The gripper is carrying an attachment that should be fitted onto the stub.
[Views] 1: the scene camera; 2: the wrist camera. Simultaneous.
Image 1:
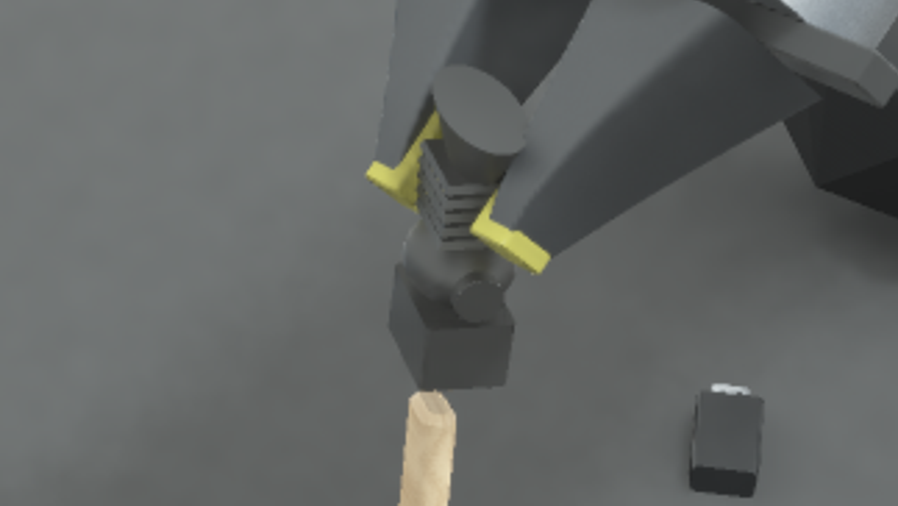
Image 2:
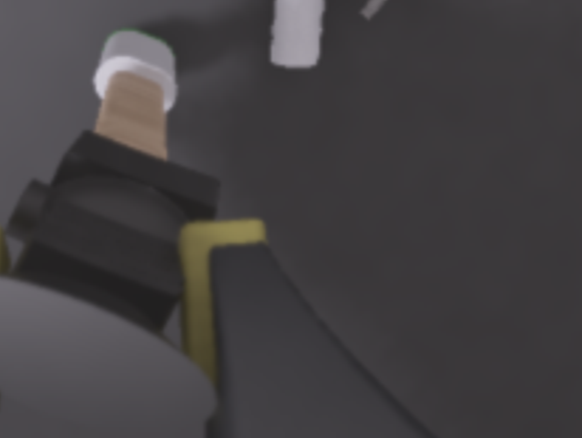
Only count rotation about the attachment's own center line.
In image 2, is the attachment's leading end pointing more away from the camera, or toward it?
away
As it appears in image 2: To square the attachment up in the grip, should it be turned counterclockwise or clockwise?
counterclockwise
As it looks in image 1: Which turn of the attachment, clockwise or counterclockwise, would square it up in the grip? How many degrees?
counterclockwise, 22°
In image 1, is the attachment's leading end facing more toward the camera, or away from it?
away
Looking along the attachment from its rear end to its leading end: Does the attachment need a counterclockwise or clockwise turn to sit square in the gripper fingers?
counterclockwise
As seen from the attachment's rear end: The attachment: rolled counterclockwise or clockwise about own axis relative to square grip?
clockwise
